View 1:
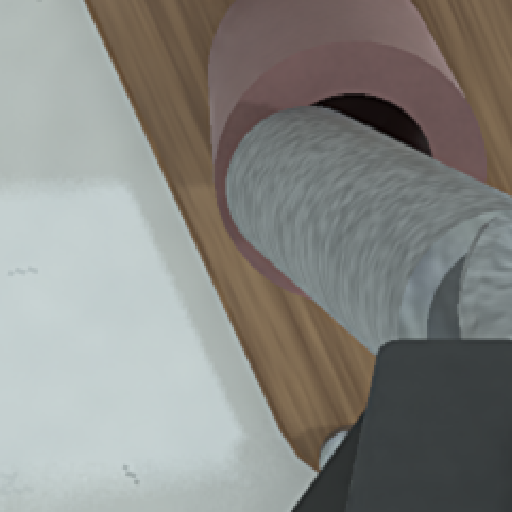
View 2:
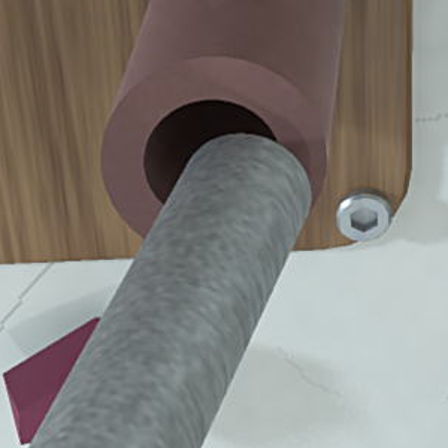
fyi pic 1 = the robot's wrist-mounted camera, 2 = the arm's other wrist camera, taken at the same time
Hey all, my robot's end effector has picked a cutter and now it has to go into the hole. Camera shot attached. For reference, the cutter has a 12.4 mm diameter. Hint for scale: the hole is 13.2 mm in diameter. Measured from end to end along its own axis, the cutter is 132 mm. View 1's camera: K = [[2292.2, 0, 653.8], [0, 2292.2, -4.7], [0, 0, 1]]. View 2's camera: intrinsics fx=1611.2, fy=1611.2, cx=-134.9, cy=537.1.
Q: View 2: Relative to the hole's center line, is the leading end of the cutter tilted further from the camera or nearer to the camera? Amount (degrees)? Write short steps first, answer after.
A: Leading end at [249, 184]
30 mm back along its center line: [154, 371]
If it were straight, that would be at [216, 356]
The difference has a component of 29.4 px further from the camera
At about 9.97 px/mm, that's 29.4 / 9.97 = 2.9 mm
Its rear end leans asin(2.9 / 30) = 6° that way, so its leading end points nearer to the camera
So: nearer, 6°
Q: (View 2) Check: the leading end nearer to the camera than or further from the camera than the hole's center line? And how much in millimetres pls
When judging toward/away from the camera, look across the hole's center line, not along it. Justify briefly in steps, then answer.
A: View 2: leading end at [249, 184], hole at [211, 163]
View 1: leading end at [302, 182], hole at [351, 173]
Let g be the gap along the axis, d the offset away from view 2's camera, and s the offset to the right in view 2
s ≈ 4.0 mm
In view 2 it looks 1.3 mm out along the axis: 0.46 g + 0.89 d - 0.02 s = 1.3
In view 1 it looks -0.4 mm out along the axis: 0.26 g - 0.96 d - 0.12 s = -0.4
Solving: g = 2.1 mm, d = 0.5 mm
So: further, 0.5 mm
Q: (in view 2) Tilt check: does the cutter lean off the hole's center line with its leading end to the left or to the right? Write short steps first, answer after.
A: Leading end at [249, 184]
30 mm back along its center line: [154, 371]
If it were straight, that would be at [216, 356]
The difference has a component of 57.5 px to the left
At about 12.11 px/mm, that's 57.5 / 12.11 = 4.7 mm
Its rear end leans asin(4.7 / 30) = 9° that way, so its leading end points to the right
So: right
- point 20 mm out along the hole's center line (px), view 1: [372, 243]
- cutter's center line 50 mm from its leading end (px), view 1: [469, 294]
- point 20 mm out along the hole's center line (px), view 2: [186, 268]
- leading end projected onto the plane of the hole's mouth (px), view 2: [251, 174]
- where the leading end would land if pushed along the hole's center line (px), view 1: [301, 175]
